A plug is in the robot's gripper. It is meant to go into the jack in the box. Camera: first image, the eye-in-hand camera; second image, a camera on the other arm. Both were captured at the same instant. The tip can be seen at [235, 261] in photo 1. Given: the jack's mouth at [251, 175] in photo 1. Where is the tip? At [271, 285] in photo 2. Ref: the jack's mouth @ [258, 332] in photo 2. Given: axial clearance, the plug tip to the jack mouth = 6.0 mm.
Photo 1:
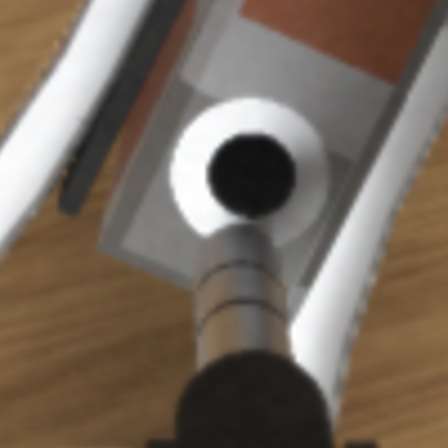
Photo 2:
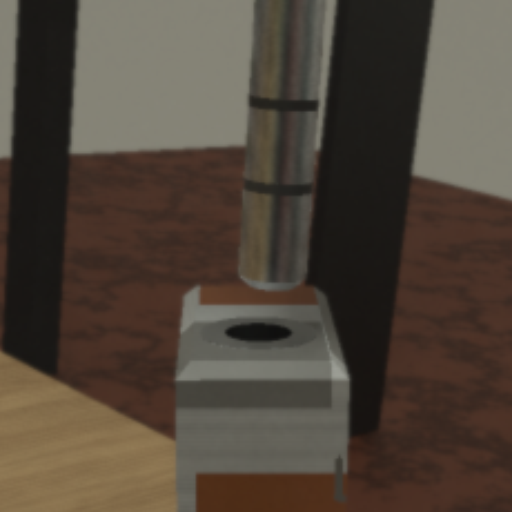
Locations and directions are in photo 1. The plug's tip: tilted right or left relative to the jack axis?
left
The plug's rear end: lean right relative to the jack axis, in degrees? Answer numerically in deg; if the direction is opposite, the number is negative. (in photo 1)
3
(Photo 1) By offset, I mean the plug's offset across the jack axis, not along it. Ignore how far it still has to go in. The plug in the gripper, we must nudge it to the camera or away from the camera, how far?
To the camera, 4.7 mm.
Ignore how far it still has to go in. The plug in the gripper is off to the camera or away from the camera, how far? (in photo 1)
Away from the camera, 4.7 mm.
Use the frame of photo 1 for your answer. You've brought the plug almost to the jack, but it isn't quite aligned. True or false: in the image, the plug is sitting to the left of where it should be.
True
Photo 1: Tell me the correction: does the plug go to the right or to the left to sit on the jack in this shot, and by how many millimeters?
To the right, 0.7 millimeters
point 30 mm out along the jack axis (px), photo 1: [243, 311]
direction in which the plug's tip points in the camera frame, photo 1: [-0.05, -0.23, 0.97]
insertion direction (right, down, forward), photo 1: [0.01, -0.22, 0.97]
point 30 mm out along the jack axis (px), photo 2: [260, 18]
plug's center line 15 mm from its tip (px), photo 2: [282, 124]
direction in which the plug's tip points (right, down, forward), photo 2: [-0.06, 0.96, 0.26]
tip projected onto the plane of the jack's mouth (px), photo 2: [271, 346]
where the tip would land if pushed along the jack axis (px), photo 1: [237, 236]
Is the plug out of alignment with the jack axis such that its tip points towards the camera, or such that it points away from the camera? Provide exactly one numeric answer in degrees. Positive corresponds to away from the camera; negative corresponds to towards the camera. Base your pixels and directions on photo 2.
-1
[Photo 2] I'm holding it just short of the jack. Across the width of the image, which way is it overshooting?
To the right.
